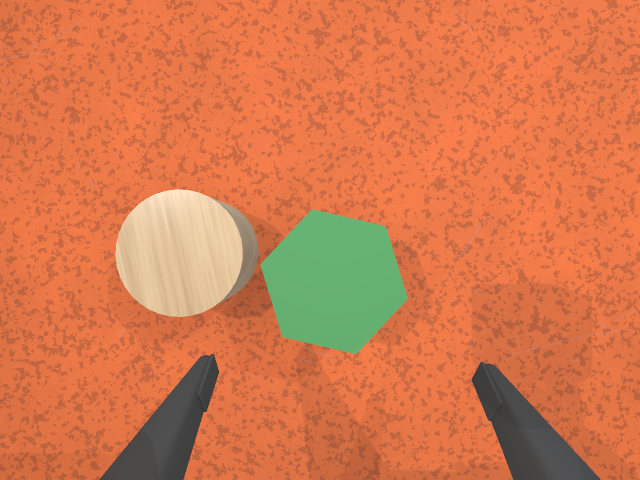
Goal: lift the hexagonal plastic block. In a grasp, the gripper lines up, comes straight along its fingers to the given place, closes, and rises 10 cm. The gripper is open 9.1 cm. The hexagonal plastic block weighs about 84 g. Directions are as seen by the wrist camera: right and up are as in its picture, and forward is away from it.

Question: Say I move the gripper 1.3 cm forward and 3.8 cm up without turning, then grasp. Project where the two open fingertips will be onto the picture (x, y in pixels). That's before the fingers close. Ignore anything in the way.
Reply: (228, 253) and (459, 259)

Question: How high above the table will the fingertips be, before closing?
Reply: 4.0 cm

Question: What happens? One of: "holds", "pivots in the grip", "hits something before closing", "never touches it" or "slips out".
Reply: holds

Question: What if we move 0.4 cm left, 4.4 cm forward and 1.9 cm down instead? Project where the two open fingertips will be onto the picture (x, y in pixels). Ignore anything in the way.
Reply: (237, 364) and (421, 370)

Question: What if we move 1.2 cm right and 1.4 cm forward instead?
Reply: (259, 348) and (487, 354)

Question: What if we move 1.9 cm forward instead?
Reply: (232, 344) and (452, 351)

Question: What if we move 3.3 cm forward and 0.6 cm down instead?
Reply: (241, 345) and (438, 351)

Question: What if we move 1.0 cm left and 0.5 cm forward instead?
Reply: (193, 357) and (441, 365)
